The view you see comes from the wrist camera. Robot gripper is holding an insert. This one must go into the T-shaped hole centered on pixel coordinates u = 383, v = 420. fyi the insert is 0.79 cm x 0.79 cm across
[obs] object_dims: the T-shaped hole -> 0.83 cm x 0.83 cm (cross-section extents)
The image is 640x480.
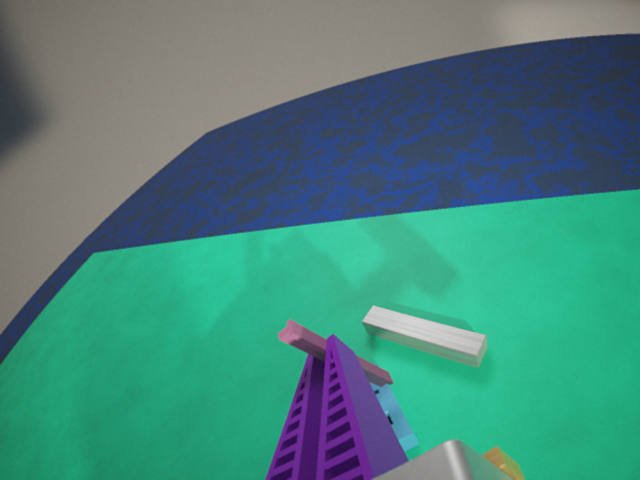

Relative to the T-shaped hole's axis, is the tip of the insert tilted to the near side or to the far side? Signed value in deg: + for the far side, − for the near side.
3
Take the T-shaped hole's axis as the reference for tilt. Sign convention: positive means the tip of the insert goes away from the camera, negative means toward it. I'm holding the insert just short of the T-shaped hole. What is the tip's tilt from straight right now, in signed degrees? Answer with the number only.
3
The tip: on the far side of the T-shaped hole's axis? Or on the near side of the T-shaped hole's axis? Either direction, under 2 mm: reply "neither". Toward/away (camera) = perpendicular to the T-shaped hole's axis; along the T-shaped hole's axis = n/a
far side
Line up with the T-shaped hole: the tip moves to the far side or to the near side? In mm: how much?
near side, 15 mm
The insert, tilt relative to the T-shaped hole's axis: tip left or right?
right
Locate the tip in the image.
(385, 381)
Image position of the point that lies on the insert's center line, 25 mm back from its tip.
(360, 369)
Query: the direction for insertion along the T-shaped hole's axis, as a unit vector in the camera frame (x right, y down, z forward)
[0.38, 0.76, 0.53]
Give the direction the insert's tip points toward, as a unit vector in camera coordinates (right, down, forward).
[0.64, 0.53, 0.55]
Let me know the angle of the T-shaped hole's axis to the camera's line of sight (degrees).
27 deg
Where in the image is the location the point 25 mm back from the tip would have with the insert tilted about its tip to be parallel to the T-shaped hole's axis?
(373, 358)
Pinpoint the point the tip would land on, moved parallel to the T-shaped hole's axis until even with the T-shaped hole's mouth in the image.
(390, 391)
